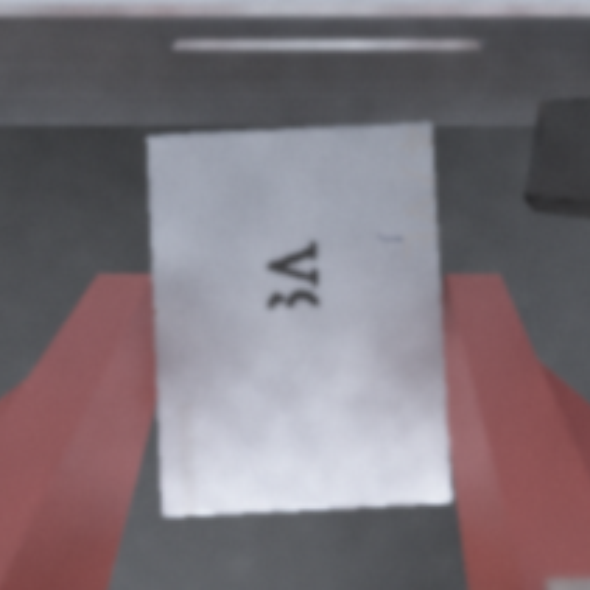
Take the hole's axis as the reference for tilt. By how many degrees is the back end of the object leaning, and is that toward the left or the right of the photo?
2.6°, toward the right.
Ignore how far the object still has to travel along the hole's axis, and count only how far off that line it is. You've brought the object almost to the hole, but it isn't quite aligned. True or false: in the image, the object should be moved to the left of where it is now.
False
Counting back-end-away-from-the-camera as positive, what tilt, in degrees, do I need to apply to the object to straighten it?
5.3 degrees
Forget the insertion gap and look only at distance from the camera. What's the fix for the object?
Move it toward the camera.
